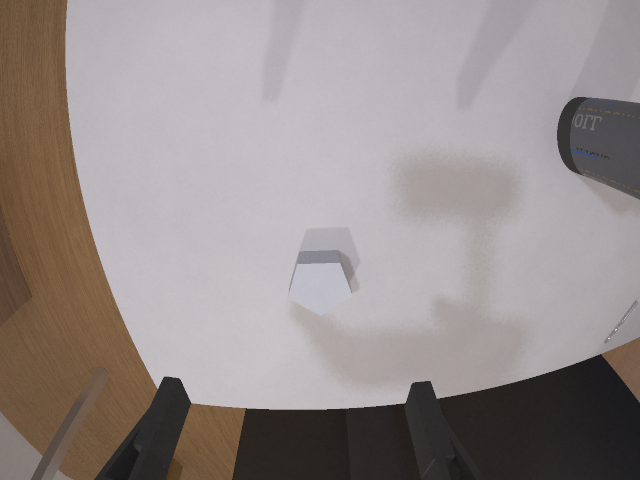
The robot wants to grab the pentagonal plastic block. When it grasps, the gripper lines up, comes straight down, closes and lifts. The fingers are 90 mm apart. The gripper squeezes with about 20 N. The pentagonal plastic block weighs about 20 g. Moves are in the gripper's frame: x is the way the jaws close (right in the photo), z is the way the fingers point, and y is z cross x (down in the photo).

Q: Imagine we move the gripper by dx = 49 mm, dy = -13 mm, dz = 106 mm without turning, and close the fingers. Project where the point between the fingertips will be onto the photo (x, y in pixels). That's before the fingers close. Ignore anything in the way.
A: (377, 251)

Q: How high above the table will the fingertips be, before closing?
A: 7 mm

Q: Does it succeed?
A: No.
